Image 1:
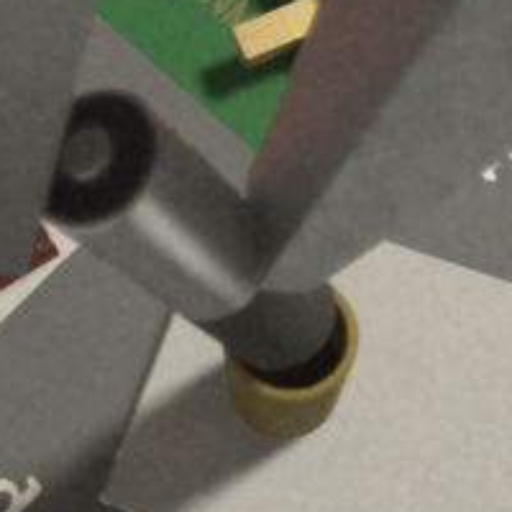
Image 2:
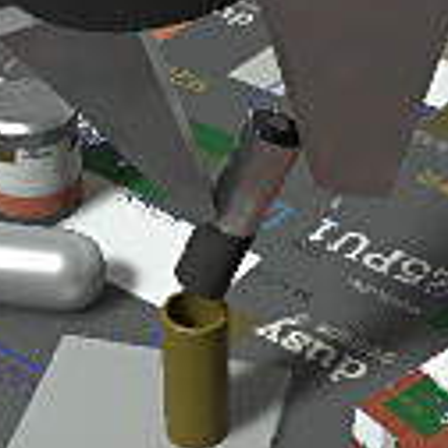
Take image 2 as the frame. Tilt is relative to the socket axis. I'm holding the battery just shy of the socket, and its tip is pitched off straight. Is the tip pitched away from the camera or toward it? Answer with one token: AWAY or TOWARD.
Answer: AWAY
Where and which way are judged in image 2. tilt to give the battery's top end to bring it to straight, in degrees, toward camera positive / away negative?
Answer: -3°
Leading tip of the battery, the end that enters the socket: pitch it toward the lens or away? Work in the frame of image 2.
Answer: Toward the lens
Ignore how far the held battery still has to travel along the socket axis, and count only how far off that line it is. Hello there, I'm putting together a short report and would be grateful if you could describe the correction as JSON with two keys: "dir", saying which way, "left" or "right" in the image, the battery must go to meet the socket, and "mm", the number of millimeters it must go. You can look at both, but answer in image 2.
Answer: {"dir": "left", "mm": 1.5}
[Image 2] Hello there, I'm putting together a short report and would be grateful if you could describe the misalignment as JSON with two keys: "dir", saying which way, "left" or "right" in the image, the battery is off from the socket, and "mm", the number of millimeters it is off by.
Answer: {"dir": "right", "mm": 1.5}
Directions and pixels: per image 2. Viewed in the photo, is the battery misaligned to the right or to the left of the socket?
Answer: Right
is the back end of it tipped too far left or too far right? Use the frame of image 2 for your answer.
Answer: right
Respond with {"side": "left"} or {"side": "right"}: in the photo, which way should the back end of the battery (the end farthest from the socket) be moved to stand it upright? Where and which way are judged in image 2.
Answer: {"side": "left"}
